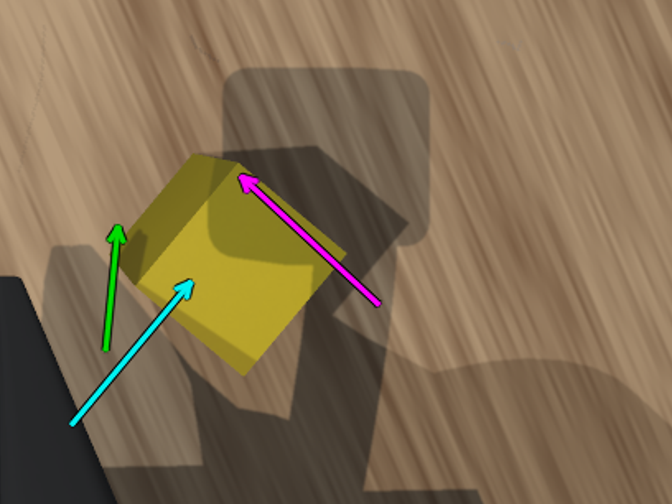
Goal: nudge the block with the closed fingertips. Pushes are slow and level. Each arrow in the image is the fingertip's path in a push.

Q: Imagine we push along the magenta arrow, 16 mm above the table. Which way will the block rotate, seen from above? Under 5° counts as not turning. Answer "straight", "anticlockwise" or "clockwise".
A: anticlockwise
